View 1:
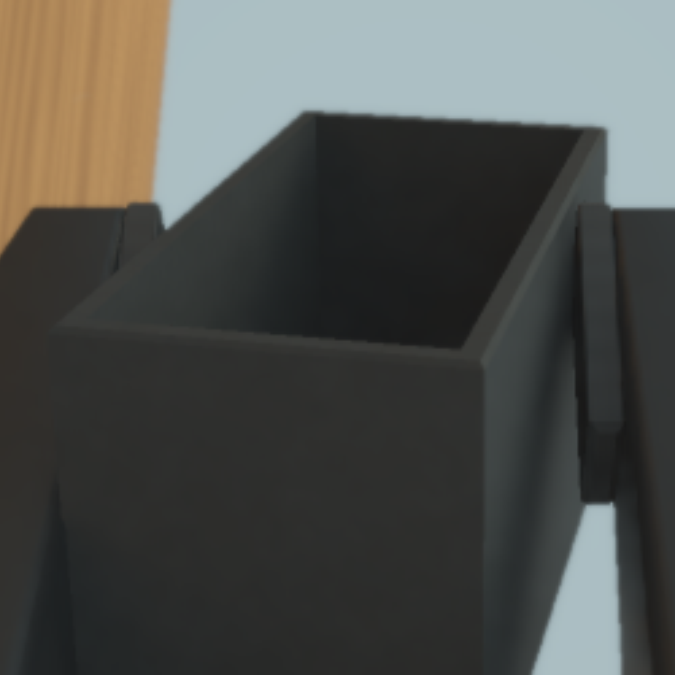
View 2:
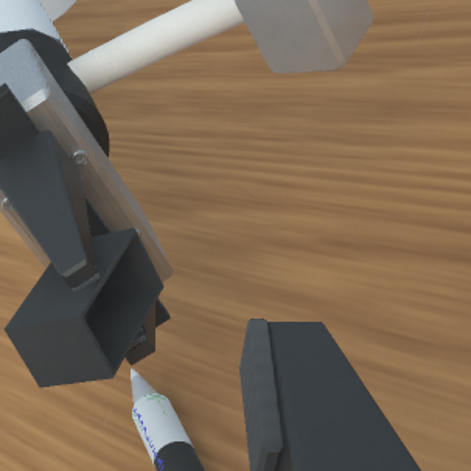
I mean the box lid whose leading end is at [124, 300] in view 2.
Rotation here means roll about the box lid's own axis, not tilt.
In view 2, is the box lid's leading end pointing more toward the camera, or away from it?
Toward
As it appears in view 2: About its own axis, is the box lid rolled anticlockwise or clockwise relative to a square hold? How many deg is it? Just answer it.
12° clockwise
